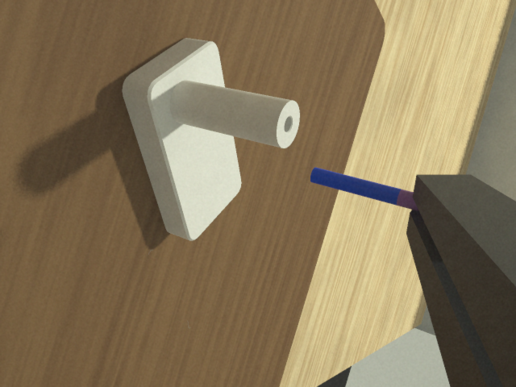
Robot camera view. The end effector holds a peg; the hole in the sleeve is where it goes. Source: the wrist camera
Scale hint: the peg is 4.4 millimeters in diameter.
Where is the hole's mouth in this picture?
(288, 124)
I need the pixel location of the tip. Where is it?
(313, 174)
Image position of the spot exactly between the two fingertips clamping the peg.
(434, 201)
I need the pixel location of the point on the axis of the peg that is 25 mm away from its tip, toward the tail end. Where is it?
(401, 198)
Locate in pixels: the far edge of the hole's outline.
(291, 125)
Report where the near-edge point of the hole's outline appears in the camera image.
(285, 123)
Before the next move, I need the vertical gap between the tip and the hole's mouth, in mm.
11.9 mm
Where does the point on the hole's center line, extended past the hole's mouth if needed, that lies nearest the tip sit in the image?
(326, 132)
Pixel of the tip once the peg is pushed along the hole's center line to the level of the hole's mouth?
(276, 165)
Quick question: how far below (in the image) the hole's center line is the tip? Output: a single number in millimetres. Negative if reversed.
12.1
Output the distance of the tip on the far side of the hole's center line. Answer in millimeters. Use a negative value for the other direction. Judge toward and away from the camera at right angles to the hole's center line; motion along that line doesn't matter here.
-1.4
